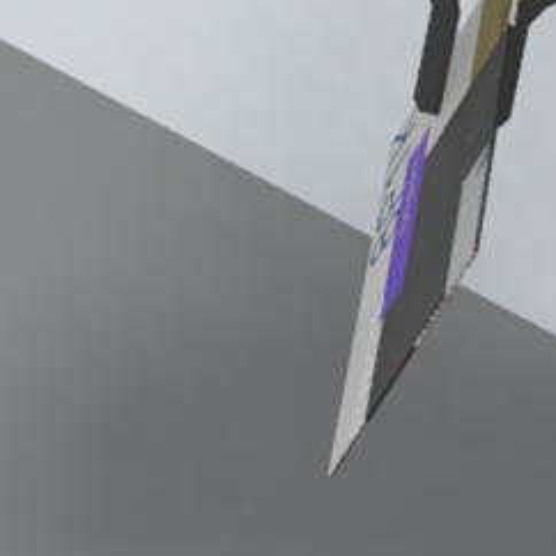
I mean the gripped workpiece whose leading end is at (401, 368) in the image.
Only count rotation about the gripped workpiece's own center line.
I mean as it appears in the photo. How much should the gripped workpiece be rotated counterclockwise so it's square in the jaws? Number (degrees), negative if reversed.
+15.4
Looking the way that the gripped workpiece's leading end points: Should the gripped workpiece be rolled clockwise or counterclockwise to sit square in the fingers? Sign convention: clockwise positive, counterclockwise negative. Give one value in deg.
+15.4
